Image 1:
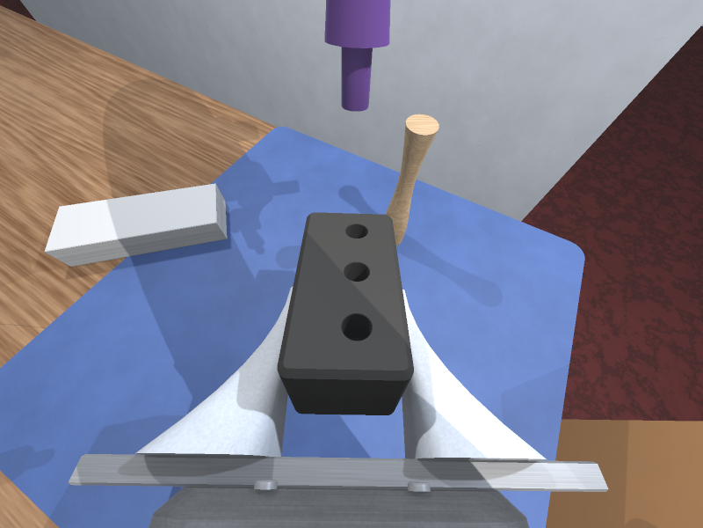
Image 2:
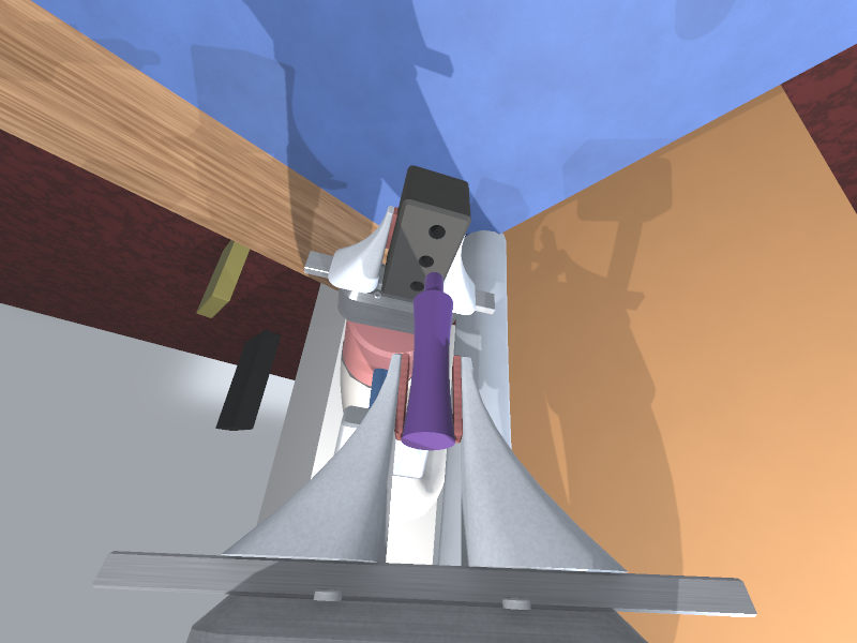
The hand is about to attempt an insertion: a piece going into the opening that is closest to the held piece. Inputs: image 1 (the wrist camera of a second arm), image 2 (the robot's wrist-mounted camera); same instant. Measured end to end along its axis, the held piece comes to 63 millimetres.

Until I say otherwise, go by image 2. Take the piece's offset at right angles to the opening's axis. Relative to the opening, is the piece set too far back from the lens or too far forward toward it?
Too far forward toward the lens, 5.9 mm.
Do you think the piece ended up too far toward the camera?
Yes
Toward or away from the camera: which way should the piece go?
Away from the camera
